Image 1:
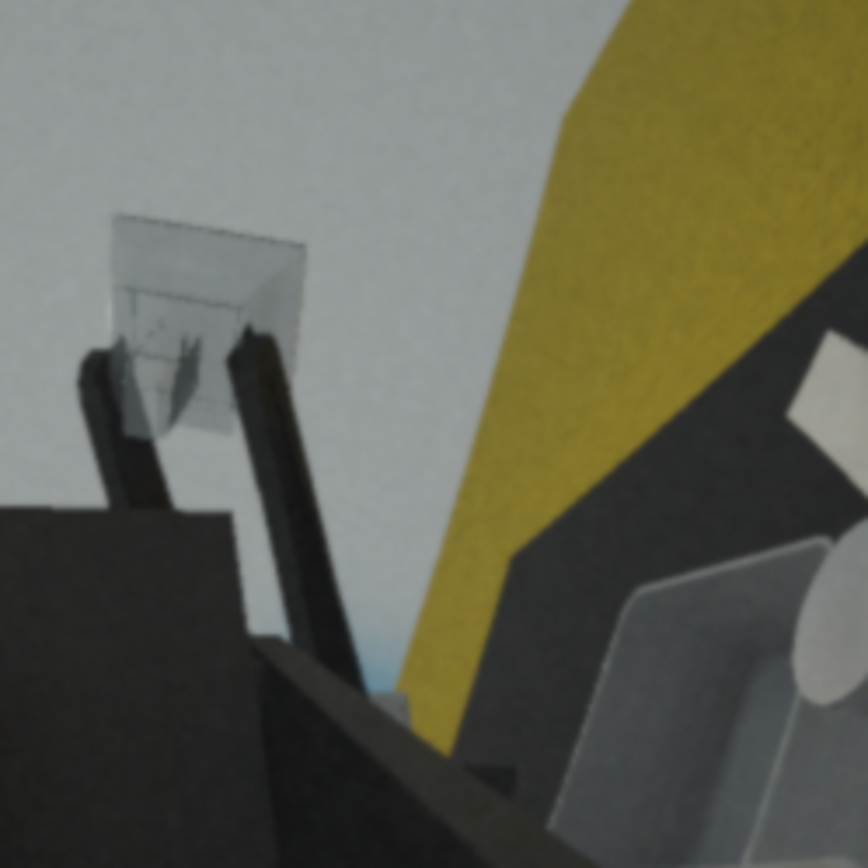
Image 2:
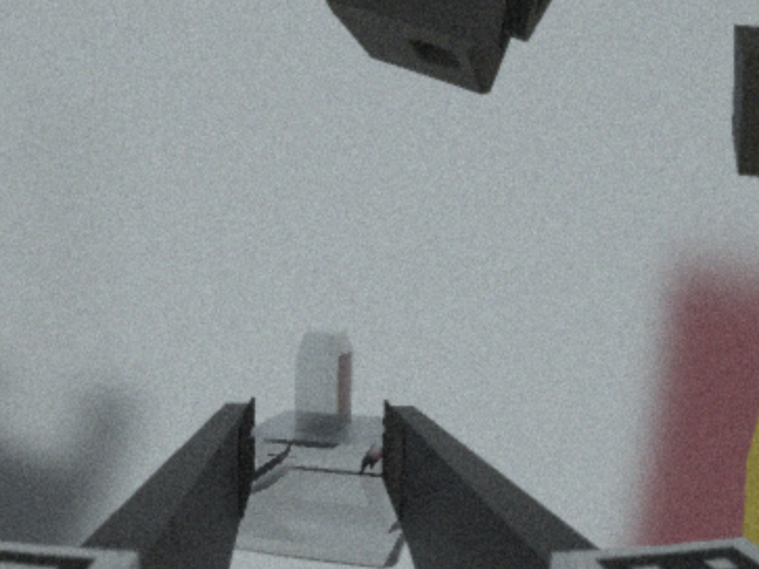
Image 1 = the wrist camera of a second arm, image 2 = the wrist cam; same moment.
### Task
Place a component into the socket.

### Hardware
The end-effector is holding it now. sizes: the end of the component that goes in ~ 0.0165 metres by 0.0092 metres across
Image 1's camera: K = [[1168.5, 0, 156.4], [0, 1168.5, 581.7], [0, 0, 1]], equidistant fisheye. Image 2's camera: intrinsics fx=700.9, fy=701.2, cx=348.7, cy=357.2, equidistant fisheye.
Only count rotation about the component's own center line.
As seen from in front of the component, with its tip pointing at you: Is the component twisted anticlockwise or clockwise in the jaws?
Clockwise
